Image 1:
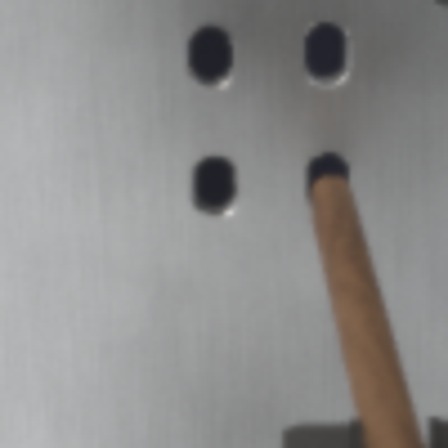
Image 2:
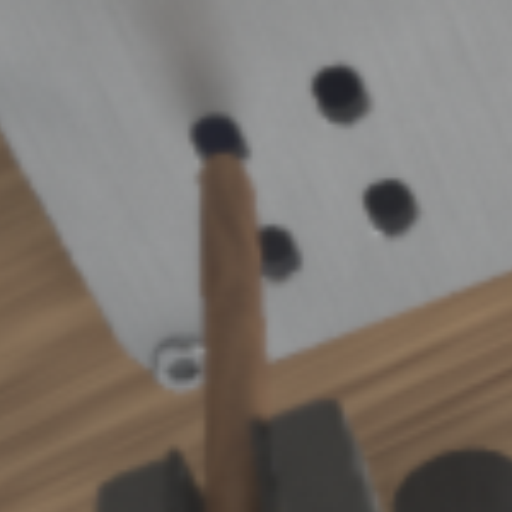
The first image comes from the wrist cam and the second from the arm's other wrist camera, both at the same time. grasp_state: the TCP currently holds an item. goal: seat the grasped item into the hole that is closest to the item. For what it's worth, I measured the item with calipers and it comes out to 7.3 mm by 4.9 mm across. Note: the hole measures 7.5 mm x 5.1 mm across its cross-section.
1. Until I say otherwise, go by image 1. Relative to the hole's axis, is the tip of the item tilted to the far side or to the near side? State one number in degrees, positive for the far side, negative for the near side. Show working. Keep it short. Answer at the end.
If it were straight, the item would be seen about 20° from end-on
It's seen about 28° from end-on
Its back end leans 28 - 20 = 8° to the far side, so its tip points to the near side
Answer: -8

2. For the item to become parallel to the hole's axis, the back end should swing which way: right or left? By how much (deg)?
3 degrees left

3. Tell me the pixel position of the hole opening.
(328, 183)

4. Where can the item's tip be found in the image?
(331, 203)

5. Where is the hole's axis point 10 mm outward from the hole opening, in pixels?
(332, 212)

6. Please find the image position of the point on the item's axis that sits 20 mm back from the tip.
(353, 289)

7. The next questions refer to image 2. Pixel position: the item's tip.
(226, 182)

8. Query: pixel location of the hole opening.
(218, 145)

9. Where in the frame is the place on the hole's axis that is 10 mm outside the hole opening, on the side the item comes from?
(231, 202)

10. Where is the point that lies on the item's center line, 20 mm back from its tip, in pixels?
(232, 294)

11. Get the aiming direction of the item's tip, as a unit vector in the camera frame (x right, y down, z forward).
[0.04, -0.41, 0.91]

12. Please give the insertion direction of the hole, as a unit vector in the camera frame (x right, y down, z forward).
[-0.07, -0.49, 0.87]

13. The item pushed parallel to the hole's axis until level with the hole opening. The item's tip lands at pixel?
(218, 145)

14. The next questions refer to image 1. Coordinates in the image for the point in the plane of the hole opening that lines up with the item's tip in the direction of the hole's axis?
(328, 183)

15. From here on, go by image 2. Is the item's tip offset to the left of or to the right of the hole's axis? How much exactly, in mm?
0.0 mm
